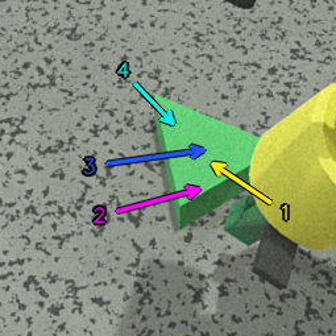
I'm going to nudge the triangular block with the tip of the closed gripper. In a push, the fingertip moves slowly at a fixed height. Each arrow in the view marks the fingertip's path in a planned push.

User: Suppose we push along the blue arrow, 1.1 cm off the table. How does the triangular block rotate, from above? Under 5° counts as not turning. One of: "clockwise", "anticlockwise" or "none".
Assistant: clockwise
